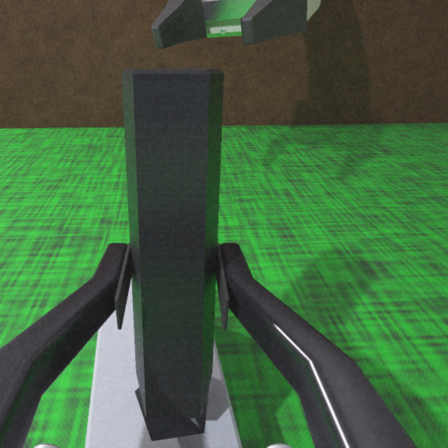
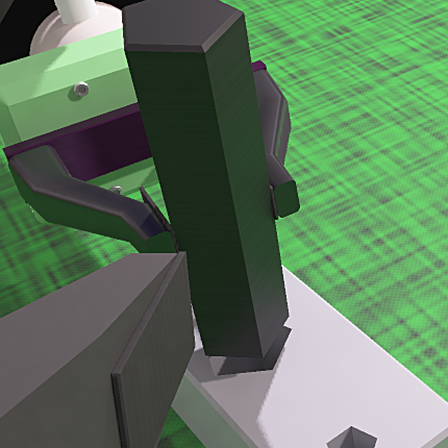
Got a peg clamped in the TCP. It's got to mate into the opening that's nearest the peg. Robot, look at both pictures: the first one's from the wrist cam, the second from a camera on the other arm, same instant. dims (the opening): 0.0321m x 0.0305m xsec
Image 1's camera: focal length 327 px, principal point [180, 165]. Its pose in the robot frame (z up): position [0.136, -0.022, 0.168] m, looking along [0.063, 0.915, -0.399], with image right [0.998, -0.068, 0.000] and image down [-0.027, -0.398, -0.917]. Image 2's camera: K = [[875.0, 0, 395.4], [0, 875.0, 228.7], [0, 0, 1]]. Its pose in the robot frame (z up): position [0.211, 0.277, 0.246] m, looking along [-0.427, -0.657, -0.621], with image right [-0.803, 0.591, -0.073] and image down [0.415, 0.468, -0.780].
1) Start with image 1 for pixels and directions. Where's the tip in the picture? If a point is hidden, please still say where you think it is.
[173, 385]
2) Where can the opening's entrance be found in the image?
[174, 398]
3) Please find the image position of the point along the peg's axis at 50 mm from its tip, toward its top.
[173, 278]
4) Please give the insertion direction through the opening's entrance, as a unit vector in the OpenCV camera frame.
[0.00, 0.92, 0.40]
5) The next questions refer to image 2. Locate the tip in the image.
[242, 327]
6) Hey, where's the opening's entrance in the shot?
[246, 344]
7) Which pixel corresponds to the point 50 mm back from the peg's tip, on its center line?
[220, 224]
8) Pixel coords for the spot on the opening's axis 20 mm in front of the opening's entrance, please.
[235, 302]
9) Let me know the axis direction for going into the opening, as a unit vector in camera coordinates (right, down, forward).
[0.07, 0.78, 0.62]
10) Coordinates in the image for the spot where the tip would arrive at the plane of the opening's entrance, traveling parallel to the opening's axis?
[246, 344]
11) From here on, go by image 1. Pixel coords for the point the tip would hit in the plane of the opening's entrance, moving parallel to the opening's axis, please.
[174, 398]
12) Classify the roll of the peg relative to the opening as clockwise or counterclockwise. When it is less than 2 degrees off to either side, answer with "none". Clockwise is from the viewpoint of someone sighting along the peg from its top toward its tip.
clockwise
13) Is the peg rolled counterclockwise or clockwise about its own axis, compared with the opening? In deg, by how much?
clockwise, 8 degrees
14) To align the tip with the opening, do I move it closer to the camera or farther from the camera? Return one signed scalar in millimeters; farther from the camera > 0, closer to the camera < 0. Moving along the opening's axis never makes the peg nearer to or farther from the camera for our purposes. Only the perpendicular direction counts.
0
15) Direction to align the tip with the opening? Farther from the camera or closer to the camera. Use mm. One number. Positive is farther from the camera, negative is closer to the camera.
0
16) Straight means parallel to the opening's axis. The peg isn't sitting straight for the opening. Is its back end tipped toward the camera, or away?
Away
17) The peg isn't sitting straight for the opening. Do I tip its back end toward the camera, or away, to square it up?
Toward
